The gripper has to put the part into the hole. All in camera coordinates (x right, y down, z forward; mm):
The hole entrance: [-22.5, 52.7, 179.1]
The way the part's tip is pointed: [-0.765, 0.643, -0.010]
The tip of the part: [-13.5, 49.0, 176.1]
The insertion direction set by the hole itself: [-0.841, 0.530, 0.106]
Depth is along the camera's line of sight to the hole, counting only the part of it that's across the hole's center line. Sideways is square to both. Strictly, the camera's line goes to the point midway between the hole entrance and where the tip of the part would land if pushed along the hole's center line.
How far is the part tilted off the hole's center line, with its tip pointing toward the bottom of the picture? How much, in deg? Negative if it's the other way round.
9
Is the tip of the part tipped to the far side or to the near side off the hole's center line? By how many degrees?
Near side, 5°
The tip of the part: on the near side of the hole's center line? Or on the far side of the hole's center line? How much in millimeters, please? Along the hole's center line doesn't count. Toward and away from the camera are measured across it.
Near side, 1.5 mm
